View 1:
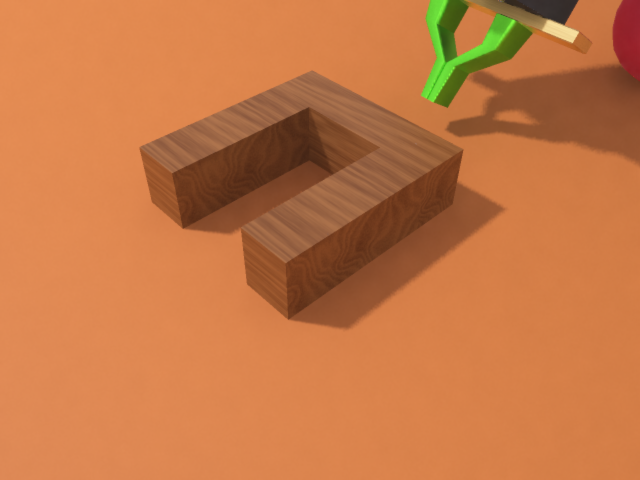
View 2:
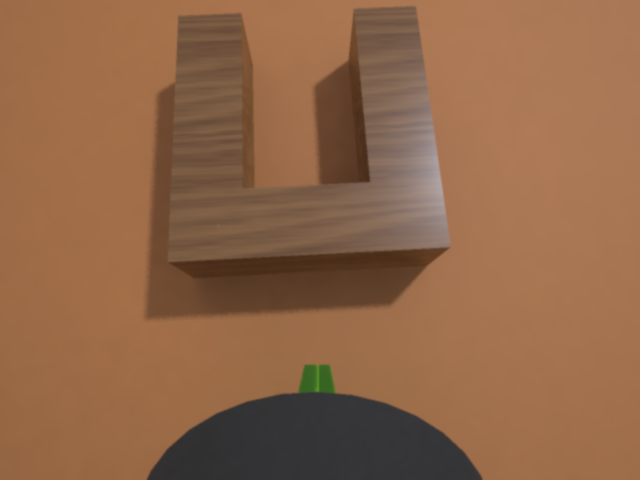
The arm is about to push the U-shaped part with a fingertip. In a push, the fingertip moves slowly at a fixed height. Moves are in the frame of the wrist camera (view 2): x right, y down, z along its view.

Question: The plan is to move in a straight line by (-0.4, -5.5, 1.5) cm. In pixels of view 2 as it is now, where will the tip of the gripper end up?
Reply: (307, 225)

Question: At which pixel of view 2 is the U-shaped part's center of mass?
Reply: (305, 157)

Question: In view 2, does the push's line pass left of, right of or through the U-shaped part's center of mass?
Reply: Through it

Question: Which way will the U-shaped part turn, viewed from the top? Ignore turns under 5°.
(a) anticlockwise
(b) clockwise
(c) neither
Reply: c
